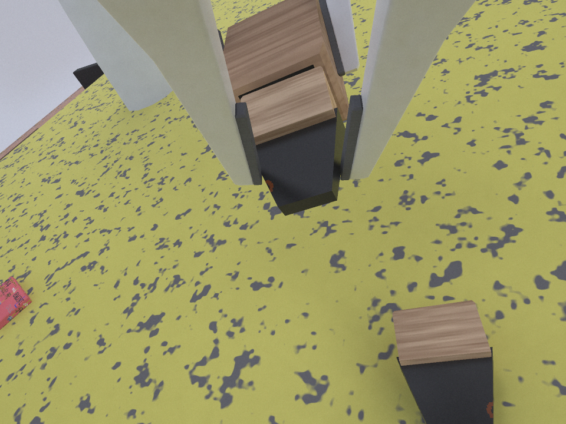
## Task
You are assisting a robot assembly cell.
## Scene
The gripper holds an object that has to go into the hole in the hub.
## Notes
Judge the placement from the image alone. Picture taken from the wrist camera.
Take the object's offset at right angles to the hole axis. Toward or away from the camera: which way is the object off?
Toward the camera

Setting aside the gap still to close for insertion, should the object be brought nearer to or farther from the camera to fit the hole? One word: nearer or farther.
farther

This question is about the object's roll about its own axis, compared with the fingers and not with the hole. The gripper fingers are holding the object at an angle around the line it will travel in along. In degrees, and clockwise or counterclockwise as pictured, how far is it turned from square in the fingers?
18 degrees, counterclockwise

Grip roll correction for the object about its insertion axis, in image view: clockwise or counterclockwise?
clockwise

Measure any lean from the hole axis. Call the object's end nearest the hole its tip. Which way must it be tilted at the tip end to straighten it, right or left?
right

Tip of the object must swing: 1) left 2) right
2

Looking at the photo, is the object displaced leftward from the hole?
No

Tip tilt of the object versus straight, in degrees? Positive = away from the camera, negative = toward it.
-12°

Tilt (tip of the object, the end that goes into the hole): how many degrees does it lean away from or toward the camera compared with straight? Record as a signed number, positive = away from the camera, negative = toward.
-12°

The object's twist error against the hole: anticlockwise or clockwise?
The twist error is clockwise.

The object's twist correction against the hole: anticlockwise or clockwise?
The twist correction is anticlockwise.
